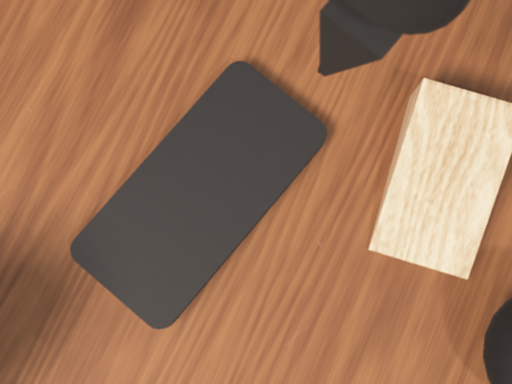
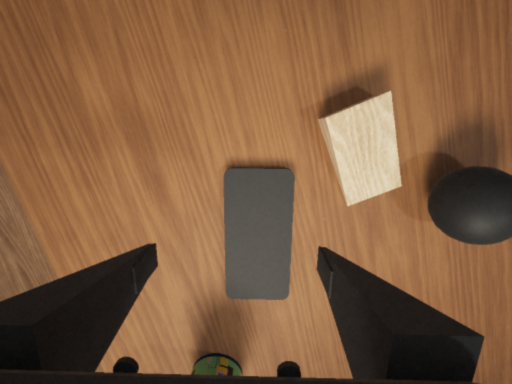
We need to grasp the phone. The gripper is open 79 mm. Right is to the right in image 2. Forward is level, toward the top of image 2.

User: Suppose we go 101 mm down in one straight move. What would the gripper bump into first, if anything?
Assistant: Nothing
